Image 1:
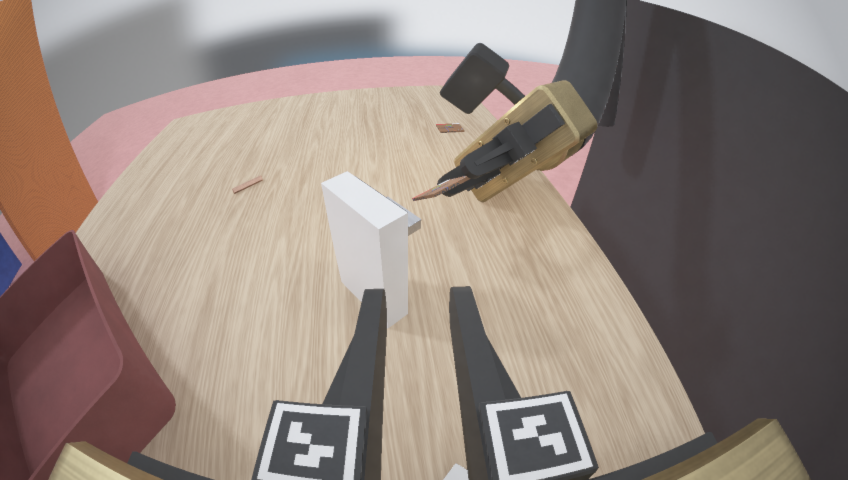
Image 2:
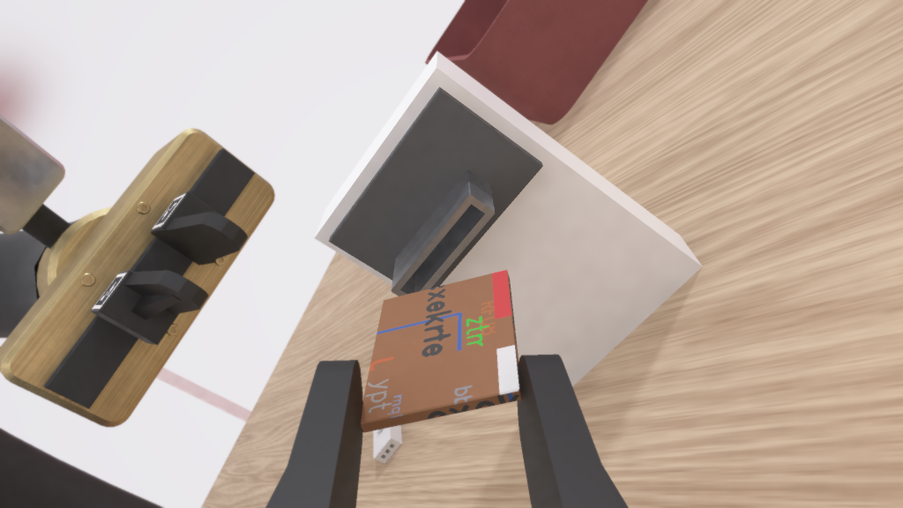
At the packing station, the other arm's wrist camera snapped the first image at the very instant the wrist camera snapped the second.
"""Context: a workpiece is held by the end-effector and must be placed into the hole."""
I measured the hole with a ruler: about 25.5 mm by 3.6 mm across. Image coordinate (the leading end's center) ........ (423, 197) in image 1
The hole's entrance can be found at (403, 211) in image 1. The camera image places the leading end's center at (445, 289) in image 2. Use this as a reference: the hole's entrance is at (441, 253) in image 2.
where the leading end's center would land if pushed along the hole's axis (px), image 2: (445, 245)
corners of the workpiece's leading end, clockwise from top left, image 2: (383, 299), (506, 269), (509, 278), (387, 308)
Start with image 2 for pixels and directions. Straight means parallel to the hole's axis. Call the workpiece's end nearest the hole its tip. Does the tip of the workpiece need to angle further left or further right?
Further left
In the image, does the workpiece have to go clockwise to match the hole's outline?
No.
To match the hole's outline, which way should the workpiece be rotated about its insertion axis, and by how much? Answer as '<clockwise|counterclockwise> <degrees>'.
counterclockwise 36
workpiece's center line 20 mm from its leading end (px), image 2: (442, 358)
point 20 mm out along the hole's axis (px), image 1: (428, 197)
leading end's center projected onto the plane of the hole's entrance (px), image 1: (401, 209)
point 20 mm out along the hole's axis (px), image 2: (440, 305)
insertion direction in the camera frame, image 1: [-0.72, 0.45, -0.52]
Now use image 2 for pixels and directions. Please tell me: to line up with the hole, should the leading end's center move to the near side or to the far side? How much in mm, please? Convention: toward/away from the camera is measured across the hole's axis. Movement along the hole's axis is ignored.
far side, 2 mm
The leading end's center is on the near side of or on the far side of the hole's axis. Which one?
near side
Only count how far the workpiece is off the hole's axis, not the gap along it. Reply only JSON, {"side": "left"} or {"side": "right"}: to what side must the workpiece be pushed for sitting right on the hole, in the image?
{"side": "left"}
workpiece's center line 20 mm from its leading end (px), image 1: (446, 185)
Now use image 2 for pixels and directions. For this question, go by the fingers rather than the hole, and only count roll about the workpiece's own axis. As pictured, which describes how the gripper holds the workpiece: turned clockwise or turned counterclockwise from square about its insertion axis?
It's held turned counterclockwise from square.
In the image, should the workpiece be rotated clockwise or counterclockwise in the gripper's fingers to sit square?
clockwise
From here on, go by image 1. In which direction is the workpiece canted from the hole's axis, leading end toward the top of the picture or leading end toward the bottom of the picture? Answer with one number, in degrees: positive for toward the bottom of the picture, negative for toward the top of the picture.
-1
